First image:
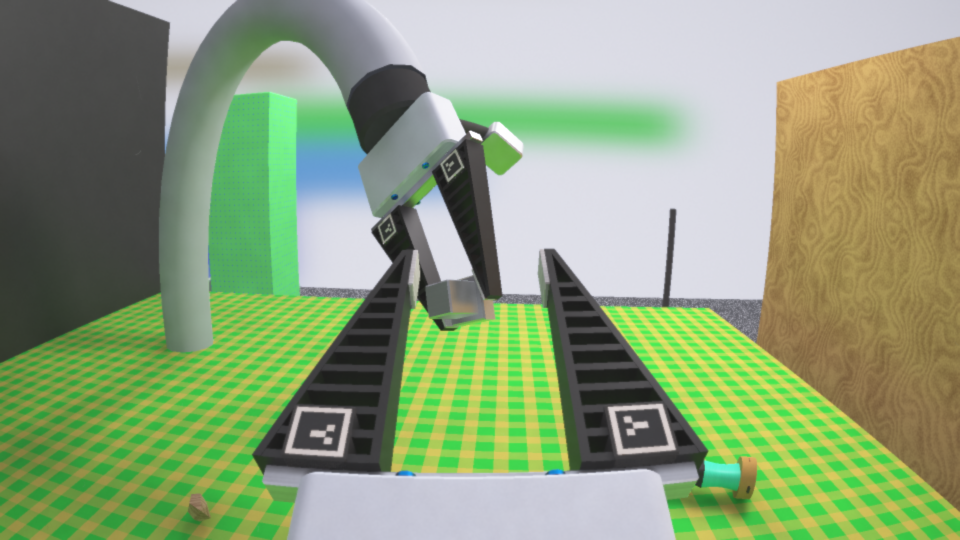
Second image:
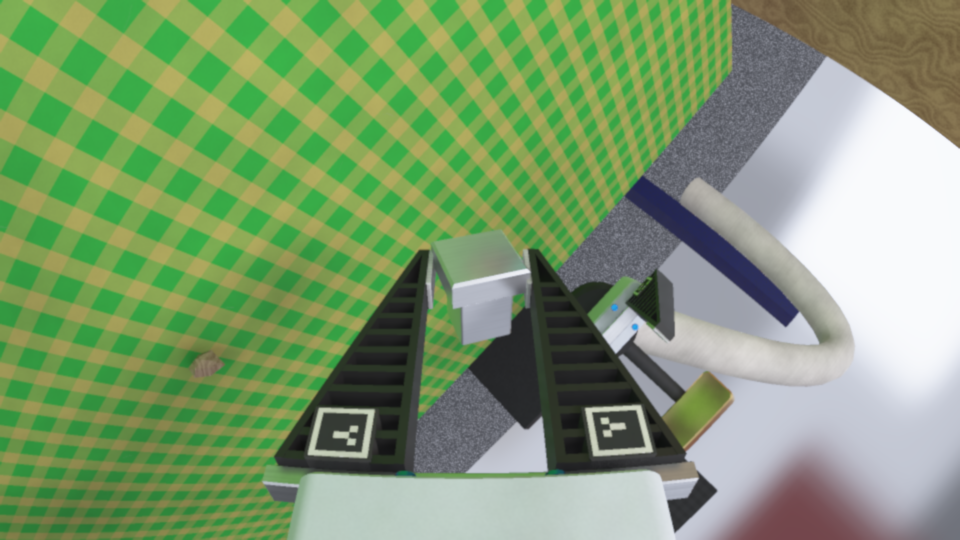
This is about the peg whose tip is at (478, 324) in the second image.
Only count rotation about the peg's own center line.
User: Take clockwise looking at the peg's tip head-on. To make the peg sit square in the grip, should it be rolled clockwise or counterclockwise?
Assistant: Counterclockwise
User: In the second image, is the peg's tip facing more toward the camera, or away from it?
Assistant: Away
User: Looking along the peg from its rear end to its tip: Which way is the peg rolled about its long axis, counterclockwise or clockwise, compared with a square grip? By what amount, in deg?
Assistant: Counterclockwise, 19°
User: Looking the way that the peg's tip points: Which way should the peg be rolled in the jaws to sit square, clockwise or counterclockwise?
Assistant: Clockwise
